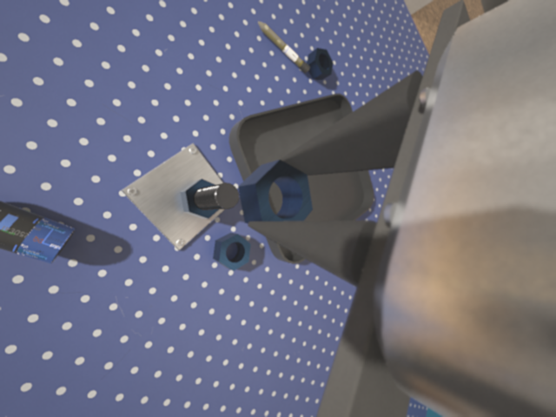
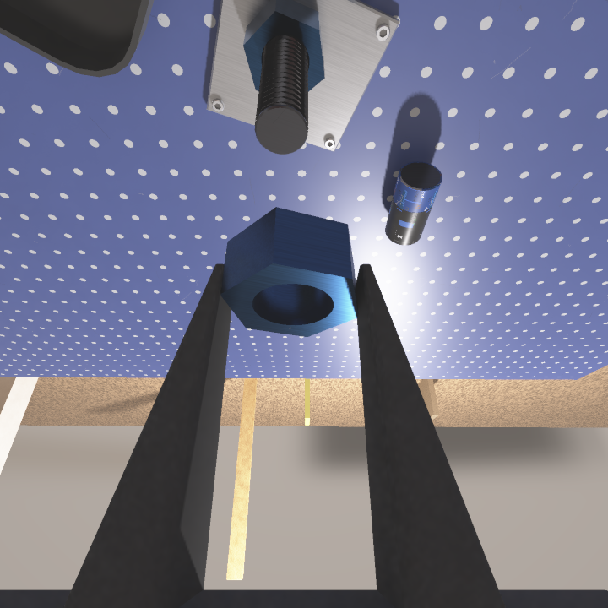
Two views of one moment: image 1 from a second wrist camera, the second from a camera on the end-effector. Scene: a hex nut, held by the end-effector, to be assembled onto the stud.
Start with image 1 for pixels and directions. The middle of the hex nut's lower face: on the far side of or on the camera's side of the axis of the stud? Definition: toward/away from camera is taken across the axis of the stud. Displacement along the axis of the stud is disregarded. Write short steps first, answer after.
Image 1: leading end at (267, 199), stud at (227, 195)
Image 2: leading end at (294, 254), stud at (281, 132)
Let g be the gap along the axis, d the offset away from image 1's camera, and s the offset downward in image 1
s ≈ 4.6 mm
In image 1 it looks 20.3 mm out along the axis: 0.41 g + 0.91 d - 0.03 s = 20.3
In image 2 it looks 30.5 mm out along the axis: 0.56 g - 0.6 d - 0.57 s = 30.5
Solving: g = 56.1 mm, d = -2.8 mm
Final answer: Camera's side
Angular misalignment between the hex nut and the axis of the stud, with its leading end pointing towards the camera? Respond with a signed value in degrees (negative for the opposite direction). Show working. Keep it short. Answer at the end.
If it were straight, the hex nut would be seen about 33° from end-on
It's seen about 34° from end-on
Its back end leans 34 - 33 = 1° away from the camera, so its leading end points towards the camera
Final answer: +1
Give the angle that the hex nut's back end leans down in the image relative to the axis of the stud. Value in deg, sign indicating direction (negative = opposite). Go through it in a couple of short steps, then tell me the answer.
Leading end at (267, 199)
10 mm back along its center line: (278, 198)
If it were straight, that would be at (277, 198)
The difference has a component of 0.1 px down in the image
At about 1.97 px/mm, that's 0.1 / 1.97 = 0.1 mm
Its back end leans asin(0.1 / 10) = 1° that way, so its leading end points up in the image
Final answer: +1
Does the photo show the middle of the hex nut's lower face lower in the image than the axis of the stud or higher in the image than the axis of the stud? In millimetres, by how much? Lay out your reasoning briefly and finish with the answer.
Leading end at (267, 199), stud at (227, 195)
Gap along the axis ≈ 56.1 mm
Pushed straight on, it lands at (224, 202)
Its miss has a component of 6.3 px down in the image
Scale that way ≈ 1.37 px/mm
Offset = 6.3 / 1.37 = 4.6 mm
Final answer: Lower, 4.6 mm
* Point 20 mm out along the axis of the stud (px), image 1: (240, 194)
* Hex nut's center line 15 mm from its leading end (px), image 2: (293, 299)
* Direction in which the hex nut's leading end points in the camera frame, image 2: [0.00, -0.86, 0.51]
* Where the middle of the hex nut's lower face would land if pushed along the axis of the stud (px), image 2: (296, 131)
